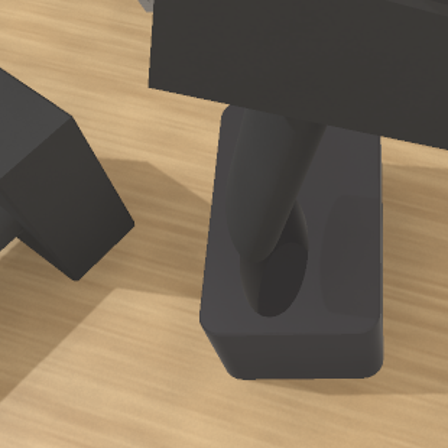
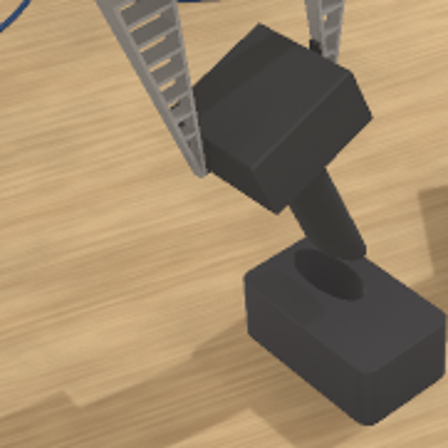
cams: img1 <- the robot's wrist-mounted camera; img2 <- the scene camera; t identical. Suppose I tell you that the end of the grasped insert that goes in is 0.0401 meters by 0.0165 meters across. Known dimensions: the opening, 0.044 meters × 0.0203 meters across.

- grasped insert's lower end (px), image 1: [256, 196]
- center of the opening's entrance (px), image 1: [274, 250]
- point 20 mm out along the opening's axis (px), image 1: [262, 211]
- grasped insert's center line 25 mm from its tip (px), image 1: [275, 140]
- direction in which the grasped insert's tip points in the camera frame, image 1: [-0.30, 0.35, 0.89]
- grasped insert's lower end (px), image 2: [333, 236]
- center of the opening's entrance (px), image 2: [328, 274]
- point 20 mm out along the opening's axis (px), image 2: [327, 240]
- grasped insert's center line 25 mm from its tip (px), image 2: [315, 203]
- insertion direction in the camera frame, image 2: [0.05, 0.76, 0.64]
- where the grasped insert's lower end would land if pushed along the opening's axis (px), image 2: [334, 275]
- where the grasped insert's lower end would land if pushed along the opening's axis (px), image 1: [271, 243]
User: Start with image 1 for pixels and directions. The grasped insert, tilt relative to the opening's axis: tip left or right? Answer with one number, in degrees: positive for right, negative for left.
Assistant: -18.7
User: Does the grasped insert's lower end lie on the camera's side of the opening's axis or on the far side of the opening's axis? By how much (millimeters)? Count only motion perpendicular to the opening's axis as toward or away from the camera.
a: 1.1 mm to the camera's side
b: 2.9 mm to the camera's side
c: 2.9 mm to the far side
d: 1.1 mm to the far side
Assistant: c
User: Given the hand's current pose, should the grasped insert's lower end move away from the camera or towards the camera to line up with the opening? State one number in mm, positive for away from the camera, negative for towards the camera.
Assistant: -2.9
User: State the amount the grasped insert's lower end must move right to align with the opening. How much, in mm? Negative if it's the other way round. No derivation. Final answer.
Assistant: 0.2
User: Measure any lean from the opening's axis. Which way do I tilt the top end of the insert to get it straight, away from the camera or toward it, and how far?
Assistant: Away from the camera, 9.3 degrees
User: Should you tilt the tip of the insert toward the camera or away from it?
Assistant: toward
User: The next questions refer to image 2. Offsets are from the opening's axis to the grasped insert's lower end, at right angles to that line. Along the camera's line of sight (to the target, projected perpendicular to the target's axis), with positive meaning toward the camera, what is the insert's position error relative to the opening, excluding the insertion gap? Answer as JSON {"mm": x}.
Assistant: {"mm": 1.3}
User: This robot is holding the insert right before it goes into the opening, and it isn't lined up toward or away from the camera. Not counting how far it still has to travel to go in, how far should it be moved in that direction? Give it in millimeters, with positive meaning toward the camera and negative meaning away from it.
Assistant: -1.3 mm
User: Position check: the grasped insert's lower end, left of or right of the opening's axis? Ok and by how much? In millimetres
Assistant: 2.6 mm right
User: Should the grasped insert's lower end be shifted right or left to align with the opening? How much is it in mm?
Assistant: 2.6 mm left
